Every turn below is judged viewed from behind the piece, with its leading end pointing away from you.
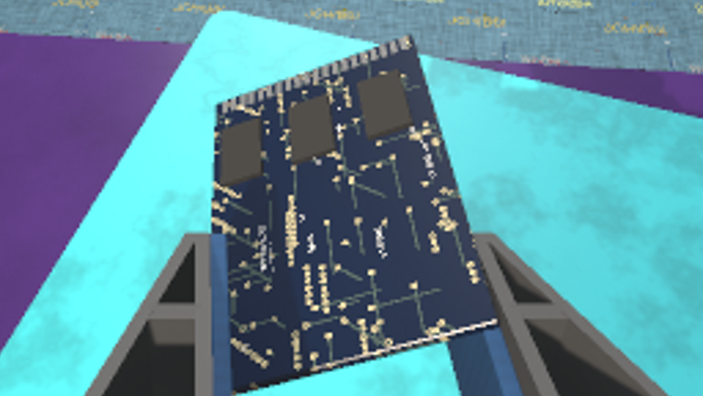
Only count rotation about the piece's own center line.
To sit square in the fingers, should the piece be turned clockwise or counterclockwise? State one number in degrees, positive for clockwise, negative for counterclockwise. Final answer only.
27

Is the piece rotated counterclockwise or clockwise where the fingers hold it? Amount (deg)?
Counterclockwise, 27 deg
